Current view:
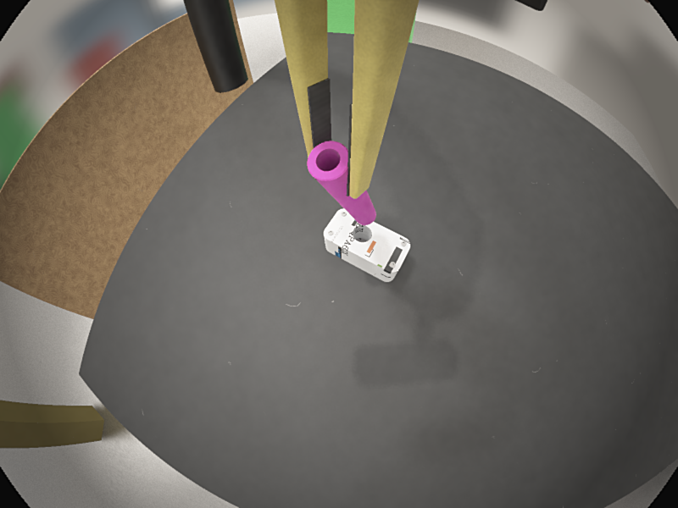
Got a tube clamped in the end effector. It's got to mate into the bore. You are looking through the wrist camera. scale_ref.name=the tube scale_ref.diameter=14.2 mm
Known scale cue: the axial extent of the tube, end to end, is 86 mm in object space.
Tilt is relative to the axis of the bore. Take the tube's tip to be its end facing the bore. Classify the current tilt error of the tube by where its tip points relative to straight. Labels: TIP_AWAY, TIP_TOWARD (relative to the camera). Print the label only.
TIP_AWAY
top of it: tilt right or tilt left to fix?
right
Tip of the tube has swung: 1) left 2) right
2
